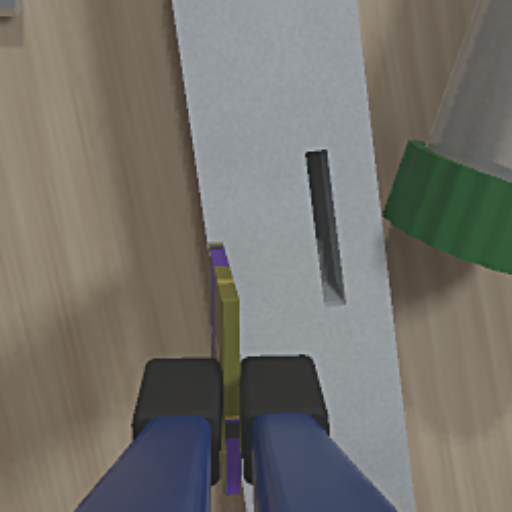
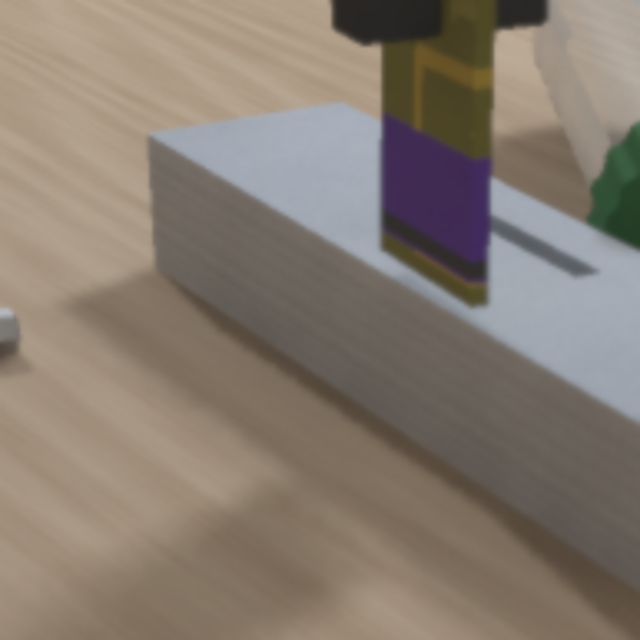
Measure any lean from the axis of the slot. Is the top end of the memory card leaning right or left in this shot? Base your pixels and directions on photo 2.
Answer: Right.
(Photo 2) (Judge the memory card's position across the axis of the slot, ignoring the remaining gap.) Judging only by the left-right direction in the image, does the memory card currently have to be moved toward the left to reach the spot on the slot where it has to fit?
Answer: No
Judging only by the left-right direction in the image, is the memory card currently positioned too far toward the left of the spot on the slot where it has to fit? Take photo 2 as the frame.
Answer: Yes
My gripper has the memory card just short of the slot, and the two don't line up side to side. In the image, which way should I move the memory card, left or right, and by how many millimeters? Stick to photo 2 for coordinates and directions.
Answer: Right, 10.4 mm
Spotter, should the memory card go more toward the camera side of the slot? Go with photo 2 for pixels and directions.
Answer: No
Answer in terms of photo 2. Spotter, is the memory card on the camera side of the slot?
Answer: Yes
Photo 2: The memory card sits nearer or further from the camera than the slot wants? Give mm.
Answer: Nearer, 19.0 mm.
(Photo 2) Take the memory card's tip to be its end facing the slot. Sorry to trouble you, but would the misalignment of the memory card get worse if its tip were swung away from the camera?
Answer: No
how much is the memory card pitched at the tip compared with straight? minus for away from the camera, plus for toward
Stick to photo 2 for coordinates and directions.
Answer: +5°
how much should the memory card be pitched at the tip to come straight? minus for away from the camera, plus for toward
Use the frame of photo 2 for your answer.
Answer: -5°
